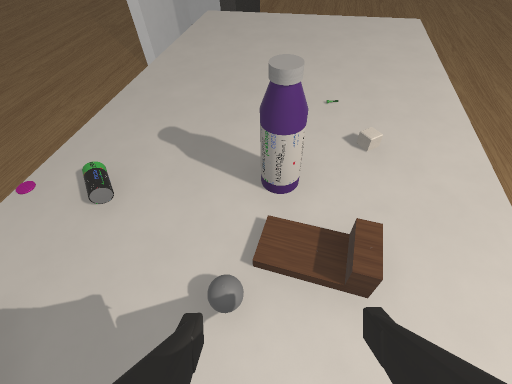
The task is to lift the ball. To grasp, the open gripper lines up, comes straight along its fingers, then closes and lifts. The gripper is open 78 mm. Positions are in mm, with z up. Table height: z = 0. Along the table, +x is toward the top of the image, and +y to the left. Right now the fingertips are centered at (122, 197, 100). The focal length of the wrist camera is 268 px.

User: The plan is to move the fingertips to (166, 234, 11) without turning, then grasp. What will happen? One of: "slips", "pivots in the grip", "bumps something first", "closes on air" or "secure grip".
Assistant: secure grip
